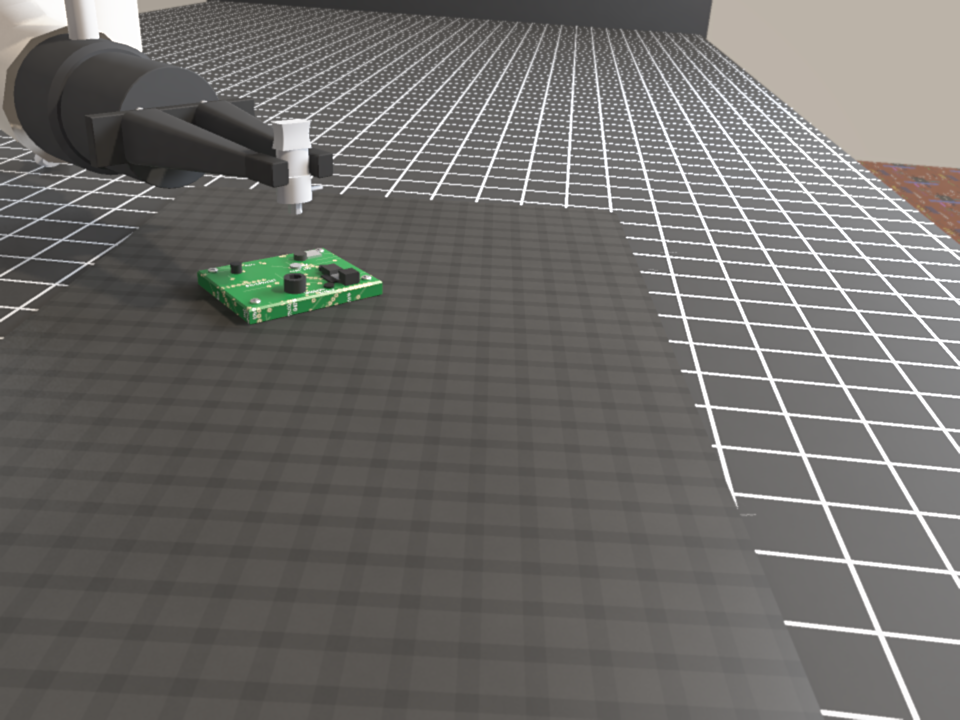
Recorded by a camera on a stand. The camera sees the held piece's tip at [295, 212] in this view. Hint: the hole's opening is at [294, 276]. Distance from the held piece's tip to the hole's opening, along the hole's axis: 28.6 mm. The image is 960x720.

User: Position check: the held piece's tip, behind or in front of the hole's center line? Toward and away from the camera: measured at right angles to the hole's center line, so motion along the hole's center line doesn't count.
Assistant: Behind

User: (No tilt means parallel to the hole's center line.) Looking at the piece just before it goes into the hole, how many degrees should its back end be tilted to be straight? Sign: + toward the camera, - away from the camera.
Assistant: +3°

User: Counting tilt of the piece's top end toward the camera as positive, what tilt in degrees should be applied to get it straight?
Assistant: 3°

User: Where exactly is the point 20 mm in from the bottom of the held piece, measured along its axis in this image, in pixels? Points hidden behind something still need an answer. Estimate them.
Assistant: [292, 166]

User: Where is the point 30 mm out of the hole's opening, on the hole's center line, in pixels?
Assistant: [292, 211]

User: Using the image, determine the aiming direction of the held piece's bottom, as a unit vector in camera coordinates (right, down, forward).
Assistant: [-0.04, 0.92, 0.38]

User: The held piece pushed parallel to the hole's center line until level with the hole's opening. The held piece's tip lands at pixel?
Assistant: [297, 275]

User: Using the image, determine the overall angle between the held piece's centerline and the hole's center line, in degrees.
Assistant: 3
